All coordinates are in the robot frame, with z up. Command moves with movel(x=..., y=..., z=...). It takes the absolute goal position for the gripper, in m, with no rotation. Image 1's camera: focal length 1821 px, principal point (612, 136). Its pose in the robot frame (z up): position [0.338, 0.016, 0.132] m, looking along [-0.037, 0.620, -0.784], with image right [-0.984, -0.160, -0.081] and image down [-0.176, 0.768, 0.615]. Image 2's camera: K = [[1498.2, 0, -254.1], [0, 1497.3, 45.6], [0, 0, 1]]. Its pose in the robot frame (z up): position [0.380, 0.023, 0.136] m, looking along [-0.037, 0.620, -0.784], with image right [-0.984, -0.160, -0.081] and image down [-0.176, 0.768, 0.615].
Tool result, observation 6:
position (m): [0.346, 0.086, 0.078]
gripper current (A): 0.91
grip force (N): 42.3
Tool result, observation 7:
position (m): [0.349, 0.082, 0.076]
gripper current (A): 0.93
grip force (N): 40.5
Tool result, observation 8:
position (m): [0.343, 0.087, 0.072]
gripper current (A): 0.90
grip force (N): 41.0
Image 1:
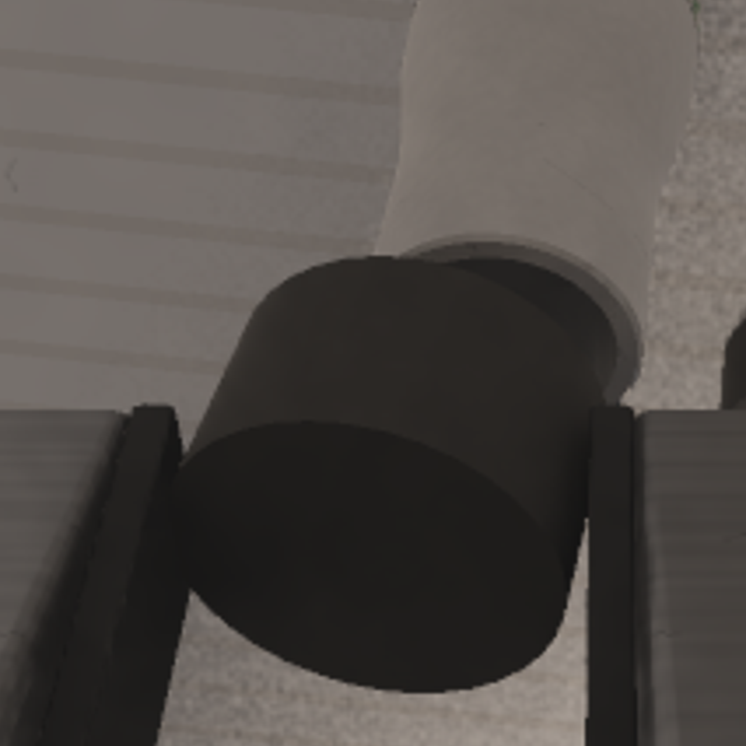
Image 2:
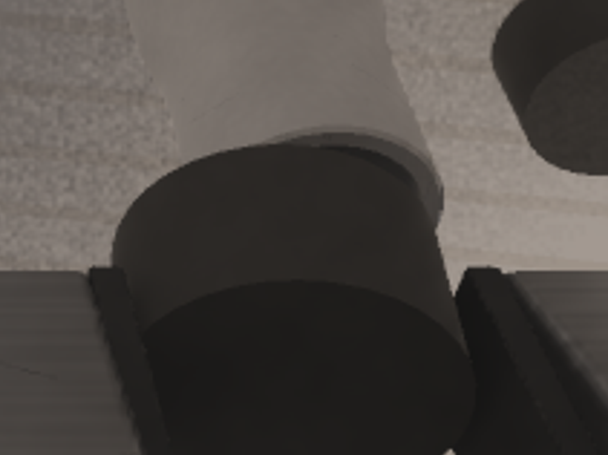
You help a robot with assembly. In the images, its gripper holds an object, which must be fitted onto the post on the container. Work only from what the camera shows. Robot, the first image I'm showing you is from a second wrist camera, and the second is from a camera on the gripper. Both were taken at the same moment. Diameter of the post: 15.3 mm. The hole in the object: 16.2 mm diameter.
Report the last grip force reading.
41.0 N
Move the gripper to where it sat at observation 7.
movel(x=0.349, y=0.082, z=0.076)
